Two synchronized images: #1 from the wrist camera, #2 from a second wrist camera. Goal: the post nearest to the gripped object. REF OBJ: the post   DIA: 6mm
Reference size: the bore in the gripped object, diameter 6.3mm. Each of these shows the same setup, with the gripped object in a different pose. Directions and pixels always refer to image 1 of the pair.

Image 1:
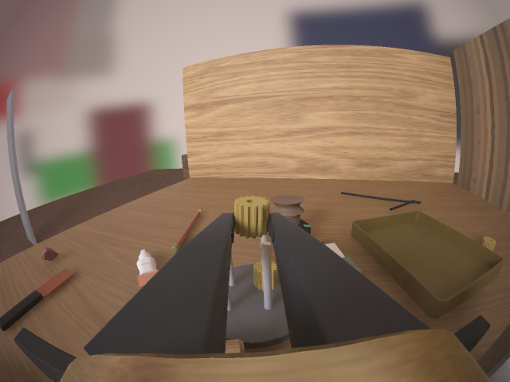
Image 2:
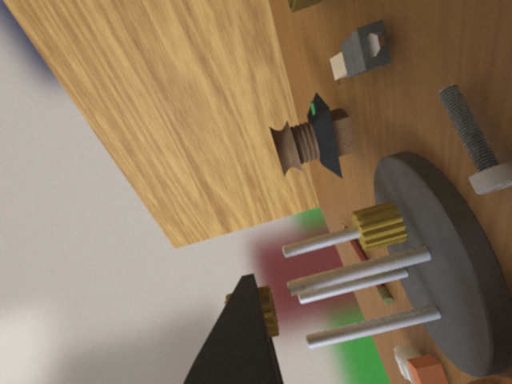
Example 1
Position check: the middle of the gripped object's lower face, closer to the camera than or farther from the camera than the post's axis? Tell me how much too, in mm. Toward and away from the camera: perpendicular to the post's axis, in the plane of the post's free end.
0.2 mm farther
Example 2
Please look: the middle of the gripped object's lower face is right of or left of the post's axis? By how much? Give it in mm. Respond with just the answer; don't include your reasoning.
8.5 mm left
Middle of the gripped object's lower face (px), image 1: (251, 230)
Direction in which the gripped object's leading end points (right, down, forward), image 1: [-0.02, 0.97, 0.26]

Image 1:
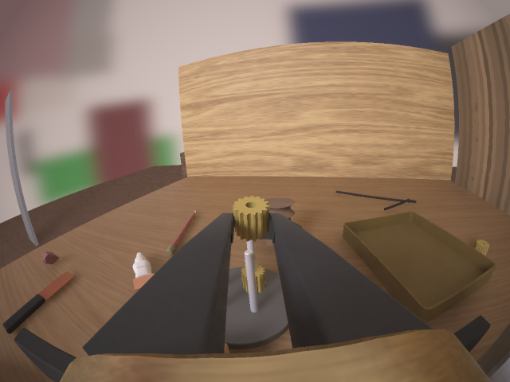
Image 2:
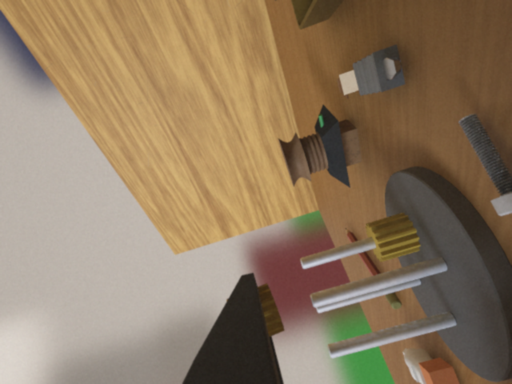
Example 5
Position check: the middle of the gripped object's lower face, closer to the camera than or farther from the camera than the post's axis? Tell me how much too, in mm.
1.0 mm closer
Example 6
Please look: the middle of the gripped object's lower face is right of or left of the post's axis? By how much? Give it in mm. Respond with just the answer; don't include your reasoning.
3.2 mm right
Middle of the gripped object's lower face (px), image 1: (252, 230)
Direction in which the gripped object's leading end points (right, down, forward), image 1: [0.02, 0.89, 0.46]

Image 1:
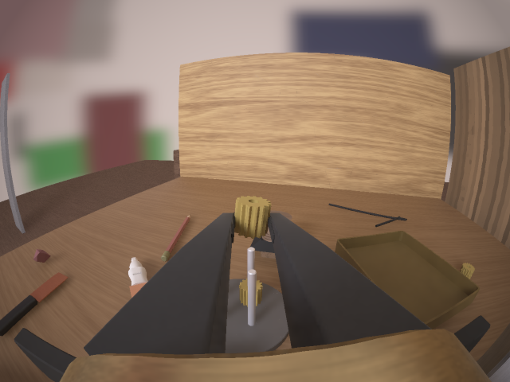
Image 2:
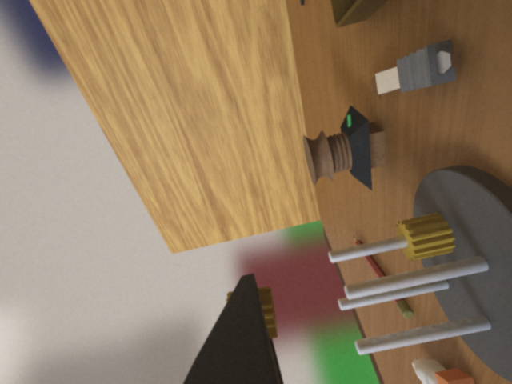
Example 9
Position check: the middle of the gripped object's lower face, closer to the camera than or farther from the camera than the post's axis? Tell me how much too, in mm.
0.4 mm closer
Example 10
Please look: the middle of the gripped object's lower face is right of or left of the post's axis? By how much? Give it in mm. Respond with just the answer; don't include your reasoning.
1.4 mm left
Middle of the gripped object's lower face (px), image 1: (250, 230)
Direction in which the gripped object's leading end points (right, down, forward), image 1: [-0.11, 0.96, 0.25]

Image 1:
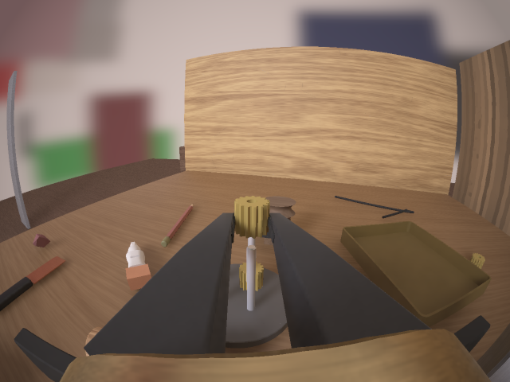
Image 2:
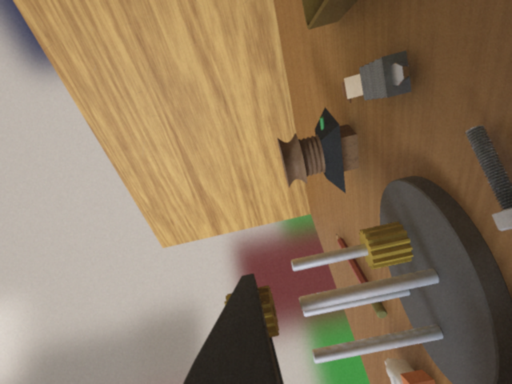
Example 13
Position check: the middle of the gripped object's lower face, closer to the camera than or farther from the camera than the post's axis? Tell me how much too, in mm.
0.0 mm
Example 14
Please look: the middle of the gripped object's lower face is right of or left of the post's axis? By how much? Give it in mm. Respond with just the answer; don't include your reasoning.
0.0 mm
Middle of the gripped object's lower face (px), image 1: (251, 230)
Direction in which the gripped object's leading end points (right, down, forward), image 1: [-0.02, 0.97, 0.26]

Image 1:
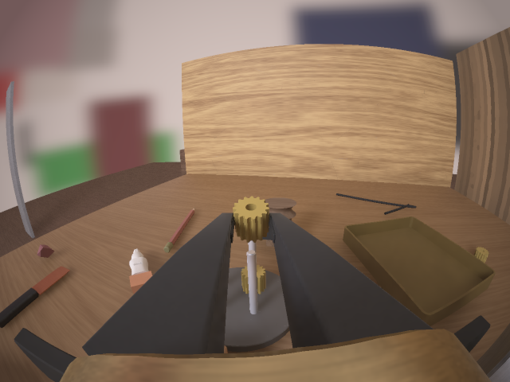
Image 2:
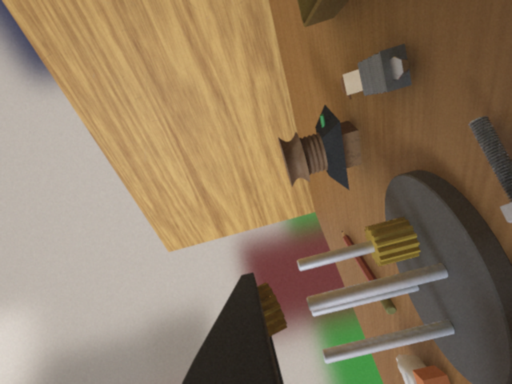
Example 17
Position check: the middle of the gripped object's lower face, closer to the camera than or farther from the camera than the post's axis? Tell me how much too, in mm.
3.7 mm farther
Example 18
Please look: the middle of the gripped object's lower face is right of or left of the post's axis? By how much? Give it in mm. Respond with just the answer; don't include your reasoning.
1.0 mm right
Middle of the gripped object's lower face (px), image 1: (252, 230)
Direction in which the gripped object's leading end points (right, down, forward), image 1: [0.03, 0.83, 0.56]

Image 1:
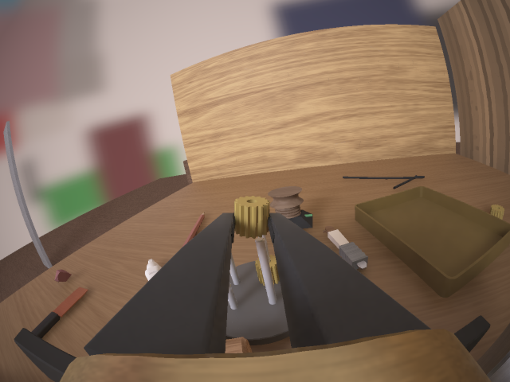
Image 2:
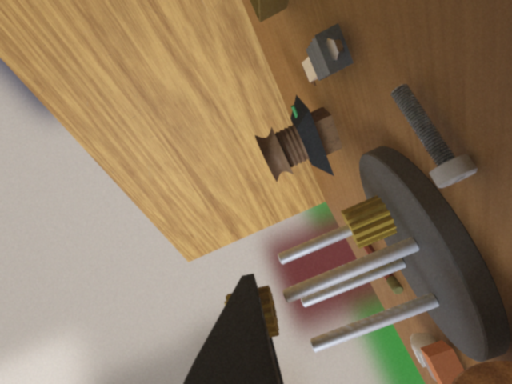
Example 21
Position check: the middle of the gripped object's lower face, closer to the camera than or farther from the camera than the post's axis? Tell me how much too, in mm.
0.3 mm closer
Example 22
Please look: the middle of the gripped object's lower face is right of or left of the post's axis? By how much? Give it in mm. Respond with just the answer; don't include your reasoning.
3.6 mm left
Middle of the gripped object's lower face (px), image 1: (251, 230)
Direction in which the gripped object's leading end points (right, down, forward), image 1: [-0.02, 0.97, 0.26]
